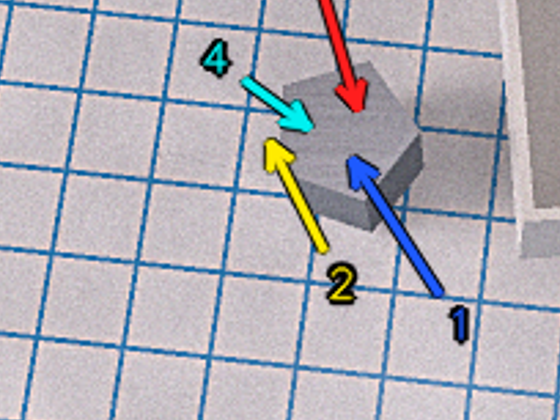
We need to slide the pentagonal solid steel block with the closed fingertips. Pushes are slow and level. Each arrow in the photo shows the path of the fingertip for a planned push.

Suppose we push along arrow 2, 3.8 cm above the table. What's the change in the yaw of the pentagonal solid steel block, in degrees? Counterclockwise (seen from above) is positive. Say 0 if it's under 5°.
-34
